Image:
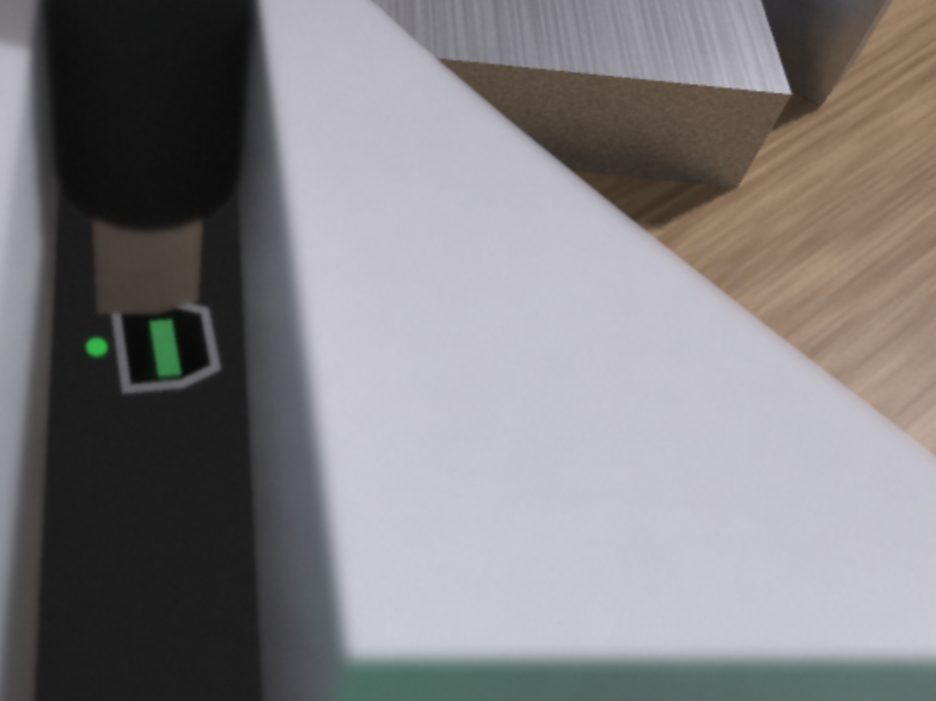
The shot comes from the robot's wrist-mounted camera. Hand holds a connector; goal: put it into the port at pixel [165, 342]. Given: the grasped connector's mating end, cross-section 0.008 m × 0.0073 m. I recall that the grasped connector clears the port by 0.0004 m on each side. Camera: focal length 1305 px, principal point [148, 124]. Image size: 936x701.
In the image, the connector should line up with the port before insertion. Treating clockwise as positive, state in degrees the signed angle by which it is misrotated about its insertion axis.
+8°

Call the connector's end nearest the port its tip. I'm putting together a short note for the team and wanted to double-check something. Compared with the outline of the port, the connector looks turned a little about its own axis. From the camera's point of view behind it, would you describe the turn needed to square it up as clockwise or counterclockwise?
Counterclockwise

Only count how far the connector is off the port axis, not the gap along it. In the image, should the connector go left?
No

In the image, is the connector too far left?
Yes

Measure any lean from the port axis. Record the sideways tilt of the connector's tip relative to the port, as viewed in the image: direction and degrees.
Right, 2°

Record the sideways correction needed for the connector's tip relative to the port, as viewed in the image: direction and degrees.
Left, 2°

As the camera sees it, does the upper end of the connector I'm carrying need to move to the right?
Yes

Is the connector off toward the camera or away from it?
toward
